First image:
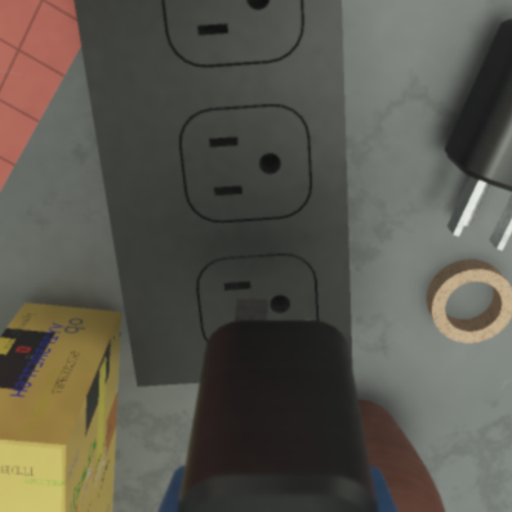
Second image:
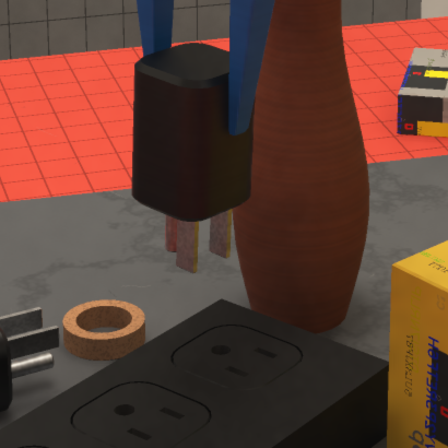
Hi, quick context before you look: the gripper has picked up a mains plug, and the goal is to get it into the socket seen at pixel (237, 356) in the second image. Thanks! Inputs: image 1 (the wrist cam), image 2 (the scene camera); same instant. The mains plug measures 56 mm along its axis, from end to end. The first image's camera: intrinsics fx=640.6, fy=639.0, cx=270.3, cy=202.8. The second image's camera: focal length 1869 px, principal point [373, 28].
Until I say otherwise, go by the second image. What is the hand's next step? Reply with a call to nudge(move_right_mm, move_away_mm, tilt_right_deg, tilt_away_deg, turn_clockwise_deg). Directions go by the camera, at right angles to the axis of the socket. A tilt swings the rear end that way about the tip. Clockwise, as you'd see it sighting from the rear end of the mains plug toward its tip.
nudge(12.8, 7.1, -2, -1, -3)
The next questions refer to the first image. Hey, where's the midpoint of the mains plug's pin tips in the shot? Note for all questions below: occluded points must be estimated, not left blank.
[277, 327]
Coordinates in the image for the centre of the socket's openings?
[258, 305]
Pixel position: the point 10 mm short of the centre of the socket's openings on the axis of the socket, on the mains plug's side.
[258, 324]
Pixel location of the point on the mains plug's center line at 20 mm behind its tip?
[277, 387]
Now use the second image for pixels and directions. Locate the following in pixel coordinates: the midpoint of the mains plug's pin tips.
[189, 256]
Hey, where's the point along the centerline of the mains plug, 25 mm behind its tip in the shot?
[192, 170]
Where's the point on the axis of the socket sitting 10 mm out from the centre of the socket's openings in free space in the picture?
[236, 324]
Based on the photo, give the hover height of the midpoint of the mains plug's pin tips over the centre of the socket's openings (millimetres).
34.9
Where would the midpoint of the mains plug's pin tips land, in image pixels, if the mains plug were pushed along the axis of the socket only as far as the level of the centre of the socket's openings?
[190, 370]
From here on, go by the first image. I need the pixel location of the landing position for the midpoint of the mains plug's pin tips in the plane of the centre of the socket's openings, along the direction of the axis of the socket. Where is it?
[274, 258]
